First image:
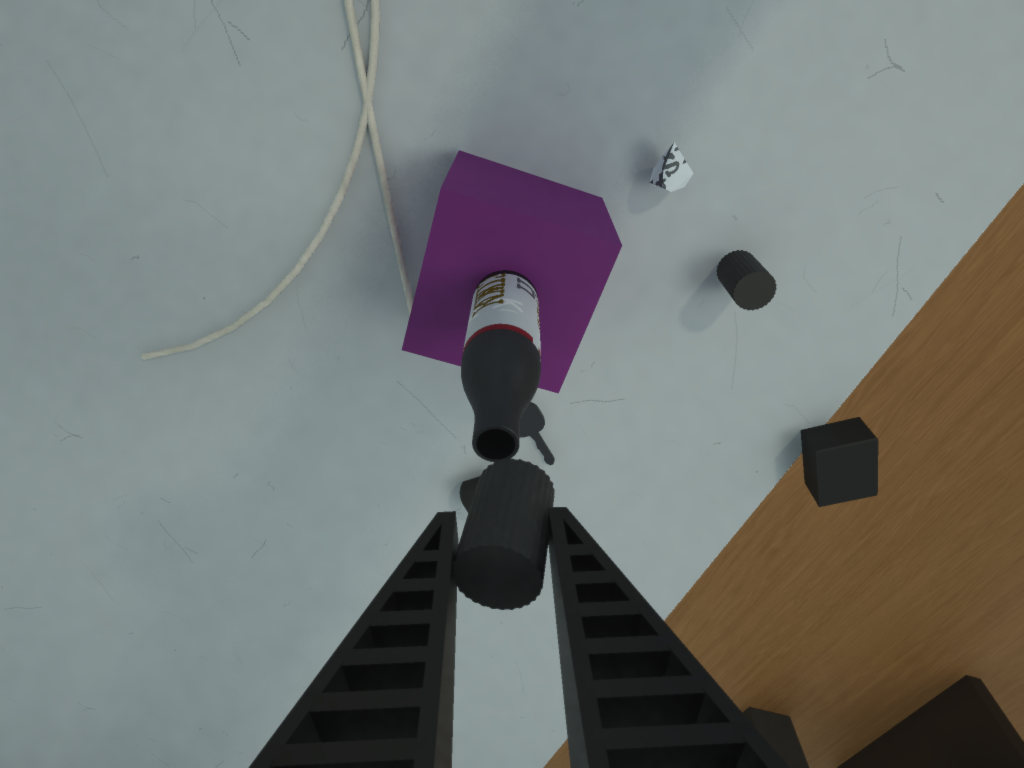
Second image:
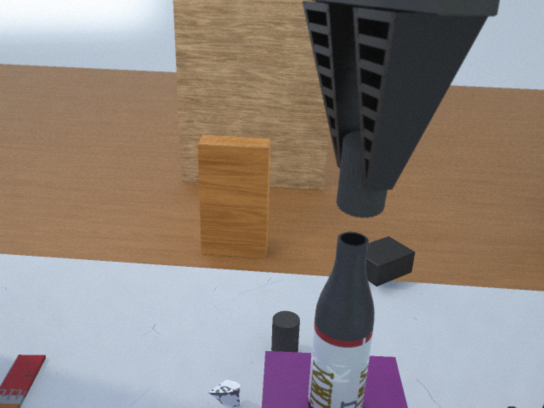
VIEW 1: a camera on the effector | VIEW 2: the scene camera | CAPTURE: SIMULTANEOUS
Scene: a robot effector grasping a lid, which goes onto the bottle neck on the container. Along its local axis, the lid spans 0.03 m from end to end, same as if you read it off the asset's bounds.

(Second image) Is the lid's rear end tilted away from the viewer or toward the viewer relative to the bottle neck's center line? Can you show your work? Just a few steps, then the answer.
If it were straight, the lid would be seen about 65° from end-on
It's seen about 57° from end-on
Its rear end leans 65 - 57 = 8° toward the viewer, so its leading end points away from the viewer
Answer: toward
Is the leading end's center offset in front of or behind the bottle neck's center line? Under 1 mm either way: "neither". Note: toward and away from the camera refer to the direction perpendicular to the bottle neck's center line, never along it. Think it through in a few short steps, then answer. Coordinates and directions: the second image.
The second image: leading end at [360, 204], bottle neck at [353, 239]
The first image: leading end at [516, 489], bottle neck at [495, 444]
Let g be the gap along the axis, d the offset away from the second image's camera, and s the offset to the right in the second image
s ≈ 1.4 mm
In the second image it looks 14.9 mm out along the axis: 0.87 g + 0.49 d = 14.9
In the first image it looks 6.1 mm across the axis (right is positive): 0.92 d - 0.38 s = 6.1
Solving: g = 13.1 mm, d = 7.2 mm
Answer: behind
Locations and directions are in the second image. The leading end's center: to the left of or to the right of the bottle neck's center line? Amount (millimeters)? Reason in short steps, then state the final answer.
Leading end at [360, 204], bottle neck at [353, 239]
Gap along the axis ≈ 13.1 mm
Pushed straight on, it lands at [357, 231]
Its miss has a component of 3.2 px to the right
Scale that way ≈ 2.37 px/mm
Offset = 3.2 / 2.37 = 1.4 mm
Answer: right, 1.4 mm
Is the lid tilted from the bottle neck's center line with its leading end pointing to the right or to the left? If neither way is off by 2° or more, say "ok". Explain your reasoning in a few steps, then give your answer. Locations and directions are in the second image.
Leading end at [360, 204]
10 mm back along its center line: [363, 184]
If it were straight, that would be at [362, 182]
The difference has a component of 0.6 px to the right
At about 2.45 px/mm, that's 0.6 / 2.45 = 0.2 mm
Its rear end leans asin(0.2 / 10) = 1° that way, so its leading end points to the left
Answer: ok
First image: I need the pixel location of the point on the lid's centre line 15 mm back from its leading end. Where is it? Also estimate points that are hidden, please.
[507, 530]
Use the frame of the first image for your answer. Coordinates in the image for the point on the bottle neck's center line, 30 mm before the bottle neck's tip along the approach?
[490, 525]
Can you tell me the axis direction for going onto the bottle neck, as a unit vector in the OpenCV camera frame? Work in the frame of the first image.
[0.02, -0.54, 0.84]
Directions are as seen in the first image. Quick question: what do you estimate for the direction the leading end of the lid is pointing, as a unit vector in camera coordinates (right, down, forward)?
[0.15, -0.50, 0.85]
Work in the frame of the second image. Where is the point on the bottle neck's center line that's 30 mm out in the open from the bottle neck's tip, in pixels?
[360, 173]
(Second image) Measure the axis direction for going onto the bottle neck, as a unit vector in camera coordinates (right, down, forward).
[-0.03, 0.90, 0.44]
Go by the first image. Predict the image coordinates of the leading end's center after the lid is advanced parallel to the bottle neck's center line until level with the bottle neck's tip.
[516, 457]
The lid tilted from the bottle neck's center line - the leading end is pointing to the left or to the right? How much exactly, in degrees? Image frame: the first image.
right, 7°
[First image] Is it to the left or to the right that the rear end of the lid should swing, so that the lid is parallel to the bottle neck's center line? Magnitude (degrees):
right, 7°
